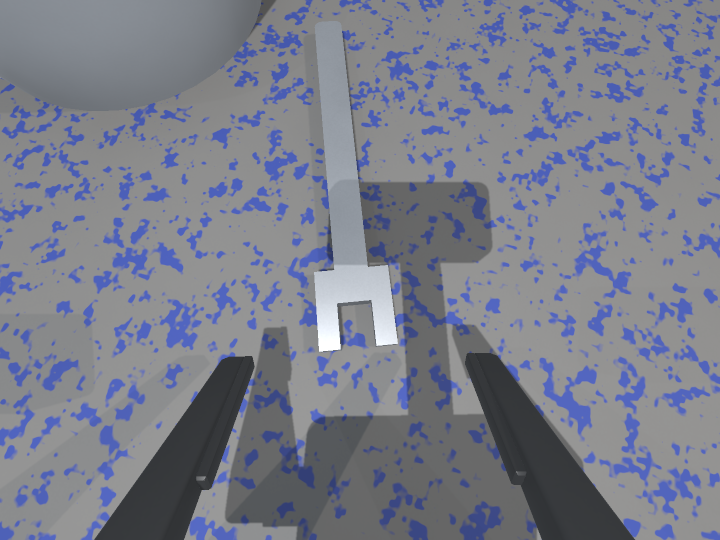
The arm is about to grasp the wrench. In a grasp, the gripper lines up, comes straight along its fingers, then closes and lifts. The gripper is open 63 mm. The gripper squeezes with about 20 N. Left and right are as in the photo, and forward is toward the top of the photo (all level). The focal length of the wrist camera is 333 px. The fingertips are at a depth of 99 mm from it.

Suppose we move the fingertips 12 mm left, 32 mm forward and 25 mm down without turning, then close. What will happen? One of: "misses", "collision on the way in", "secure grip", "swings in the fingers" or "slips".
secure grip
